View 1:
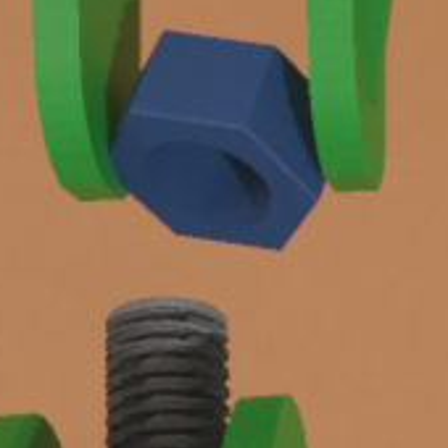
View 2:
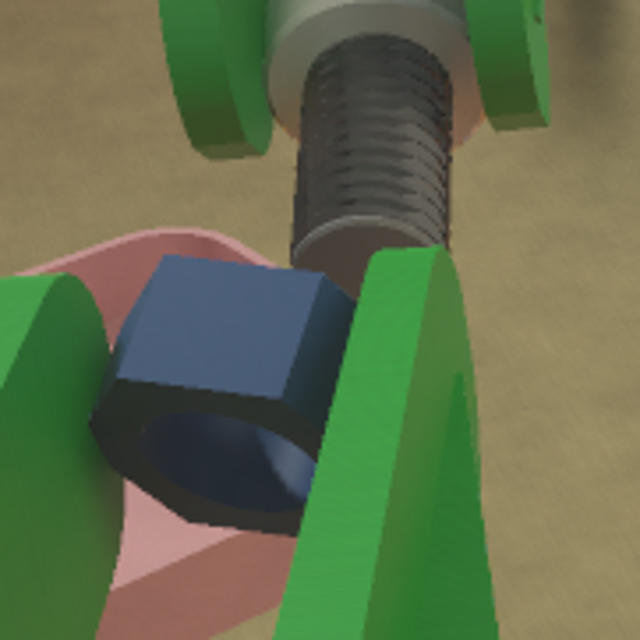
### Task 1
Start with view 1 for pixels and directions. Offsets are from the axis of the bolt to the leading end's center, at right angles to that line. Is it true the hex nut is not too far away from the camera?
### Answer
Yes

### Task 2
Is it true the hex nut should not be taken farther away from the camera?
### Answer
No

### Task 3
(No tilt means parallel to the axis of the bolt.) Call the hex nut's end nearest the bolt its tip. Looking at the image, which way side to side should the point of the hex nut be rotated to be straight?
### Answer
Right

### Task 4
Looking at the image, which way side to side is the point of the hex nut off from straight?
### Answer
Left

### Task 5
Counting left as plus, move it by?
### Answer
4 mm

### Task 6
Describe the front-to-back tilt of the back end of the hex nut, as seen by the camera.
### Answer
Leaning away from the camera

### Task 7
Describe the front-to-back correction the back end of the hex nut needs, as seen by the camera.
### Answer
Leaning toward the camera
